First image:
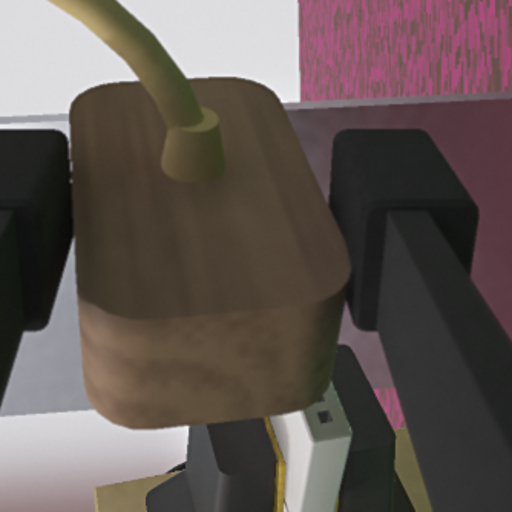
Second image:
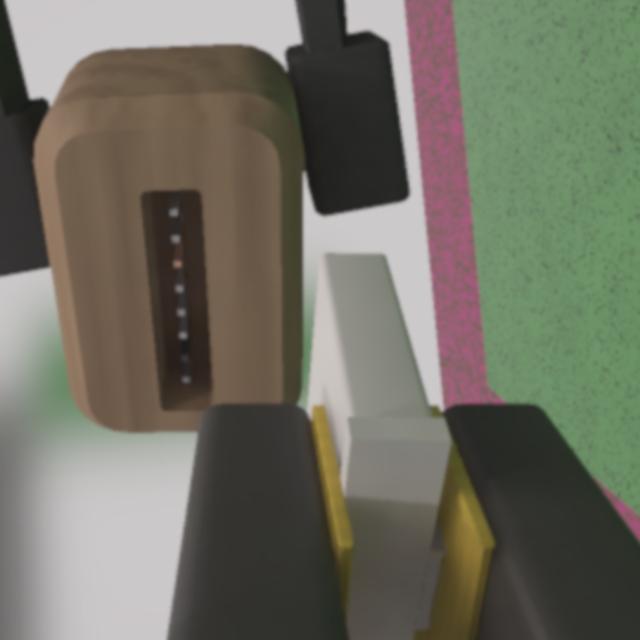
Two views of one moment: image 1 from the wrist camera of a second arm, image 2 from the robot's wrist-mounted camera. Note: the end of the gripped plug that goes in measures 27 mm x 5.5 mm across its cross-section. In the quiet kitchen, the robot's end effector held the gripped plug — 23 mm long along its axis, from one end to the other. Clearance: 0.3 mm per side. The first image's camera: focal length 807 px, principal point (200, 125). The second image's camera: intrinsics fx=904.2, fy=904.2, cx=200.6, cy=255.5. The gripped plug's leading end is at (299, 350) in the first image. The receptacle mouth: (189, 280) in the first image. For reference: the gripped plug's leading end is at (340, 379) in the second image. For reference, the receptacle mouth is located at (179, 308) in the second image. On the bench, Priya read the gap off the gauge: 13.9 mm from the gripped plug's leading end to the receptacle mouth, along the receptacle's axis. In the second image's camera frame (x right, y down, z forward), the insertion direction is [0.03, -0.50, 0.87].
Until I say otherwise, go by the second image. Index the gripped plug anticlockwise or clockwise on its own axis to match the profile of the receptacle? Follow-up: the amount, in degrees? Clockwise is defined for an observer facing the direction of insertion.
Anticlockwise, 2.9°

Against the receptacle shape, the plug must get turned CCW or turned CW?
CCW

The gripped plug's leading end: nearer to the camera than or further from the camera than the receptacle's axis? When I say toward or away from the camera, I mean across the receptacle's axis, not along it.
Nearer

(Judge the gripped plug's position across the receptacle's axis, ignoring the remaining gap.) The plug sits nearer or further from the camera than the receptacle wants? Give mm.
Nearer, 1 mm.

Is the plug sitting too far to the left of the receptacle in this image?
No

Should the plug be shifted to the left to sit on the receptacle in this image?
Yes

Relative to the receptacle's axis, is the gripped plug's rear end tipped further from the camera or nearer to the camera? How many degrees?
Further, 1.9°

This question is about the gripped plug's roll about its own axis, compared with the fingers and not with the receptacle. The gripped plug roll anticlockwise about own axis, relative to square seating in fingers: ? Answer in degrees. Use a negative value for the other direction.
0.1
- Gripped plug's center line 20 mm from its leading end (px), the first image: (286, 437)
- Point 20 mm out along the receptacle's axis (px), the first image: (185, 385)
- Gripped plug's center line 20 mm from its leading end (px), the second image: (371, 560)
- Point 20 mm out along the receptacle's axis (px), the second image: (167, 437)
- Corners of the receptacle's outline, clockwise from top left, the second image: (139, 191), (201, 188), (214, 410), (160, 412)
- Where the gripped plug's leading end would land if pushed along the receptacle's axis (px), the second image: (326, 296)
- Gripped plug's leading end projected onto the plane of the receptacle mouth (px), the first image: (310, 275)

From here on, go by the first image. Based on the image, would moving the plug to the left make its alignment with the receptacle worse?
No

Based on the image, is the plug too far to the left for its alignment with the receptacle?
No
